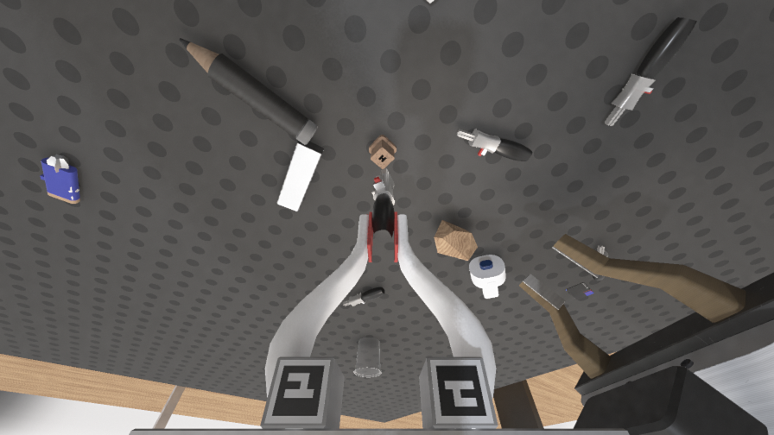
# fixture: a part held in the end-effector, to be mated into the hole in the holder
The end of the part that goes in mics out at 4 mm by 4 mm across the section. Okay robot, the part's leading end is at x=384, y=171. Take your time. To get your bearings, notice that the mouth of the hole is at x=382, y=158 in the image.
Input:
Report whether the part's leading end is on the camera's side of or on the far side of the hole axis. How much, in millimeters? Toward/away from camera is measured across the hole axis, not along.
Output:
camera's side, 3 mm
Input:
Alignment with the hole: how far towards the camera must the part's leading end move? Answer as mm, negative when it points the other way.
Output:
-3
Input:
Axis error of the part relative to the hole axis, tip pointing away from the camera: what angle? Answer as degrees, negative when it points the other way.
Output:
-1.4
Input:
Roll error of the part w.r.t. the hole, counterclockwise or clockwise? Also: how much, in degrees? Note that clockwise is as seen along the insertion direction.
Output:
Unclear from this view: somewhere between 50.0° clockwise and 3.0° clockwise. A closer look or another angle would help.
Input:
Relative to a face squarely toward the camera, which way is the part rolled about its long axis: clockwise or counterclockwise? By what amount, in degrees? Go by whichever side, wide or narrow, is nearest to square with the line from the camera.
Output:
Unclear from this view: probably between 13.0° clockwise and 33.0° counterclockwise. I'd look again from closer, or from another side.
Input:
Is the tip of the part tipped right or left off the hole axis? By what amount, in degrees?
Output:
right, 0.6°
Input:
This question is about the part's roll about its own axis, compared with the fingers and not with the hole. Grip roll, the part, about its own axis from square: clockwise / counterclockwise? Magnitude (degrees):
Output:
Unclear from this view: probably between 18.0° clockwise and 29.0° counterclockwise. I'd look again from closer, or from another side.
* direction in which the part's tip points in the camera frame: [0.01, -0.68, 0.74]
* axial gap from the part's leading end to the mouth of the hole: 22 mm
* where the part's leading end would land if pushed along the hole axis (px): x=385, y=155
